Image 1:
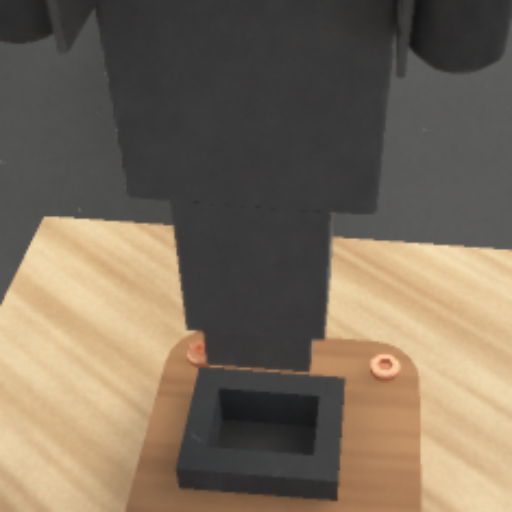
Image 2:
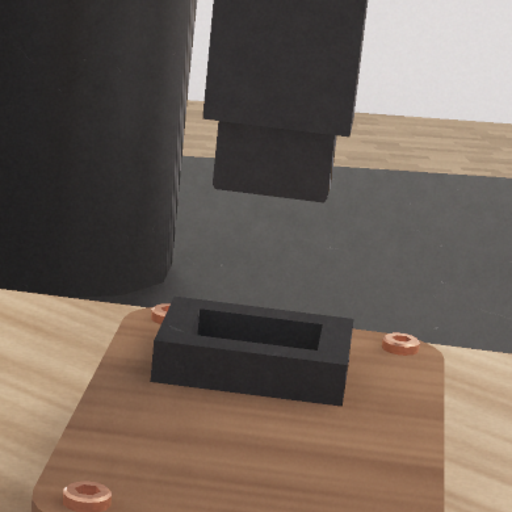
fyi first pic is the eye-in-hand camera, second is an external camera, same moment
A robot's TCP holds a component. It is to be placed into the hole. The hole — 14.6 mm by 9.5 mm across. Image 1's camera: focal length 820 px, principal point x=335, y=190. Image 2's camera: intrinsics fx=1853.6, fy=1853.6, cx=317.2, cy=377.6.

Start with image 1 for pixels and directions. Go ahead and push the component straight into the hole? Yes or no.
Yes. It's lined up and straight, so slide it straight in.
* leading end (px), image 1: x=262, y=344
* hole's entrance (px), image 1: x=264, y=420
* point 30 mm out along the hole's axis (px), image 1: x=260, y=274
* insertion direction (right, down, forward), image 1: [-0.04, 0.75, 0.66]
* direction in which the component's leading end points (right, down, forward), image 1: [-0.04, 0.75, 0.66]
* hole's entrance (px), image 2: x=257, y=329
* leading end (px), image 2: x=272, y=188
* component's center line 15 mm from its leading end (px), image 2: x=286, y=55
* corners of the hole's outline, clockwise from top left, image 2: x=199, y=308, x=322, y=324, x=317, y=350, x=189, y=334
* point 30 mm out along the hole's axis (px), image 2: x=284, y=72
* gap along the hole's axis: 16.9 mm
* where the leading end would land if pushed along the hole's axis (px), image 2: x=257, y=329
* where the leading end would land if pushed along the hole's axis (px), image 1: x=264, y=420
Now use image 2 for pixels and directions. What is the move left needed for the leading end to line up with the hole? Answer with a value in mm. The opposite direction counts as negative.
0.0
